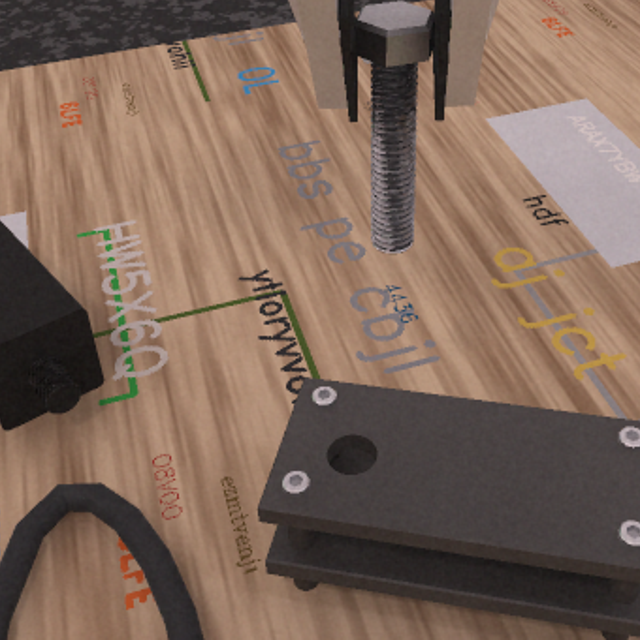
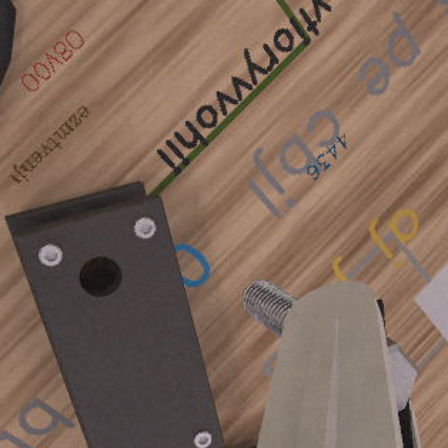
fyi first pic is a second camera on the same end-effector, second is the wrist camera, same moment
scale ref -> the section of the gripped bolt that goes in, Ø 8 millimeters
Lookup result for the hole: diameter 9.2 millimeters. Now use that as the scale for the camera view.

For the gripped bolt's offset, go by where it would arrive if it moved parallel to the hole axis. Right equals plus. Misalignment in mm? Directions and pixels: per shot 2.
25.2 mm
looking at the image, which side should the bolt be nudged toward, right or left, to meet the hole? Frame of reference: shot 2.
left
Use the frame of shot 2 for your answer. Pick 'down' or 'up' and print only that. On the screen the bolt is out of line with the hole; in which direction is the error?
up
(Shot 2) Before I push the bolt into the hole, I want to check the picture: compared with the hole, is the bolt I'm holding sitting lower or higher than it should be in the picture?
higher
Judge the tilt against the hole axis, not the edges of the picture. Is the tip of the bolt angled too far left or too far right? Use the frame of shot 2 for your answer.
Too far left
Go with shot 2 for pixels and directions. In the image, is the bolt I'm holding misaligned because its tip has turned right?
No
